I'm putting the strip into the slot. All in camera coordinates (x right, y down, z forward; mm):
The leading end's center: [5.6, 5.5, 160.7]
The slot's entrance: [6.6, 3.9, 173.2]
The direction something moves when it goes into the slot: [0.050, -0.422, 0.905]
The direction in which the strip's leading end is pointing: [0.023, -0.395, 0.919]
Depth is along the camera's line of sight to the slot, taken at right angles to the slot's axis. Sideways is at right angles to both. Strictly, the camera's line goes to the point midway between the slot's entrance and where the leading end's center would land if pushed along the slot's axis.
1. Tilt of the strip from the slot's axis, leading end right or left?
Left
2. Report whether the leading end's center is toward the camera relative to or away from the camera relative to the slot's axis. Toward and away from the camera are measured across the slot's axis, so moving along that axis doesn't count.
Toward
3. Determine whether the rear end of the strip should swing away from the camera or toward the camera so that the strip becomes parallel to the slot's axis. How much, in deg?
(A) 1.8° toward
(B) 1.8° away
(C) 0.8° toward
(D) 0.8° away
B
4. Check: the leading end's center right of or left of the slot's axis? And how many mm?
0 mm
